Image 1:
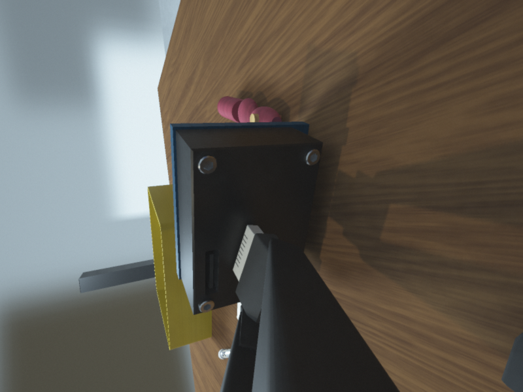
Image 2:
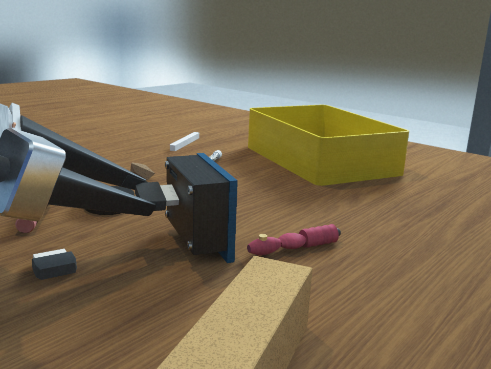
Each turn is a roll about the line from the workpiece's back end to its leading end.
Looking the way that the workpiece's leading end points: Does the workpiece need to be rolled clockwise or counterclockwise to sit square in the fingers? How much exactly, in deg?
Clockwise, 3°
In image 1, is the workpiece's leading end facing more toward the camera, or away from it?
Away
